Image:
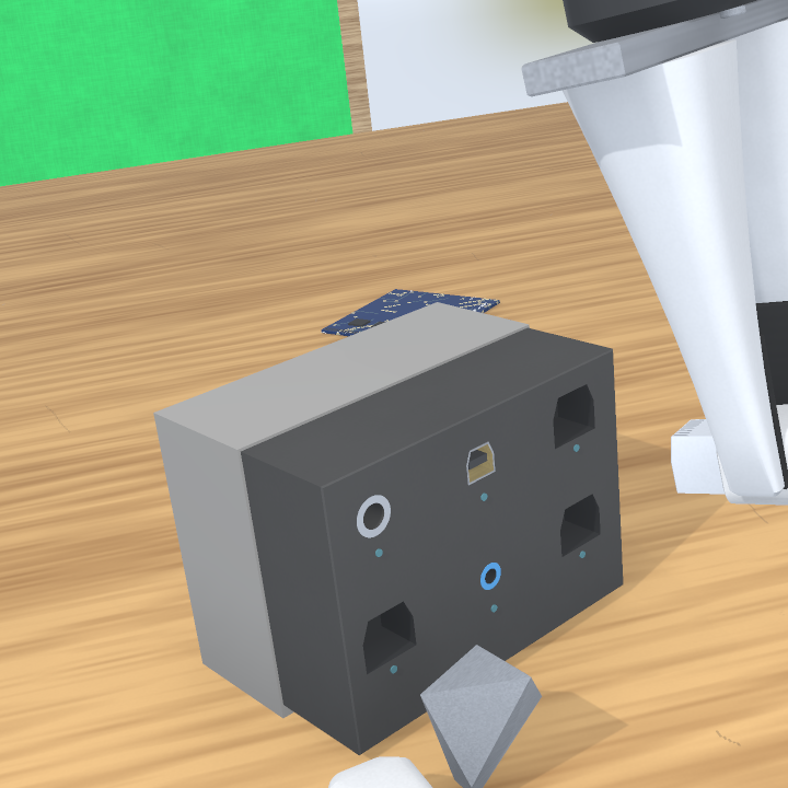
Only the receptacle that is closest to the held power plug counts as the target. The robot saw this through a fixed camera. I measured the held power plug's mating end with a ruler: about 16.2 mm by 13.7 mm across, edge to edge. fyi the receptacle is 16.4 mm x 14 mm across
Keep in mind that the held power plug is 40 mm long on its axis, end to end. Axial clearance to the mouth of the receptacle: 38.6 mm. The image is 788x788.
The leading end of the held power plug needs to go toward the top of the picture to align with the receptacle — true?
Yes

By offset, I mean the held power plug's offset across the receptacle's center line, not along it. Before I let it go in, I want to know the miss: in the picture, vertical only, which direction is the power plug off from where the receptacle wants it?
Down

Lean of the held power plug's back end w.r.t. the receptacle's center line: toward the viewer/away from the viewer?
Away

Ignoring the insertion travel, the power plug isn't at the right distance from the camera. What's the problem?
It's too close to the camera.

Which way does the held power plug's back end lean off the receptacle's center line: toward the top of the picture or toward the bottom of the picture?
Up

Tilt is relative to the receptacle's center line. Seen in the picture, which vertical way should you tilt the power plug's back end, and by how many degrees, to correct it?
Down, 16°

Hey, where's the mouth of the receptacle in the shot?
x=573, y=414

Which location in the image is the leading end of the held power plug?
x=685, y=454

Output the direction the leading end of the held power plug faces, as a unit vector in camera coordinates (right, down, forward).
[-0.77, 0.03, 0.64]

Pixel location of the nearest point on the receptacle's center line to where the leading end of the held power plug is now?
x=693, y=451

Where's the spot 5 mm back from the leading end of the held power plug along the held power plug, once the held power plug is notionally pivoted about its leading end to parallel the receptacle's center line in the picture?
x=702, y=459

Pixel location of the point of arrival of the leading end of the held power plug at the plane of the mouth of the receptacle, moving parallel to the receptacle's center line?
x=565, y=417
